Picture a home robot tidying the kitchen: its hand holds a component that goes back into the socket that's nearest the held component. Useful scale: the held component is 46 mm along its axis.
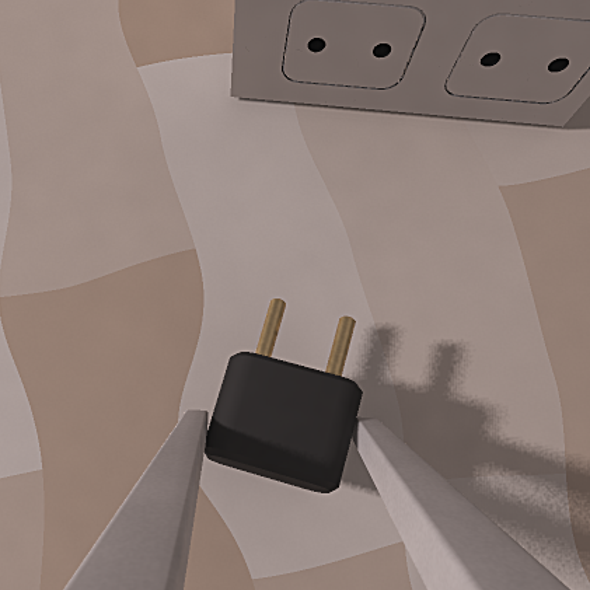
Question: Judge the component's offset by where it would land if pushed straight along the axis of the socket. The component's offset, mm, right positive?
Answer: -3.2 mm
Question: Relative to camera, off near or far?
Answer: Far
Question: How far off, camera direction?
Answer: 3.0 mm too far from the camera.
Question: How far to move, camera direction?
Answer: 3.0 mm toward the camera.
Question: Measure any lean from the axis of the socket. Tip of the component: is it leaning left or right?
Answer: Right.
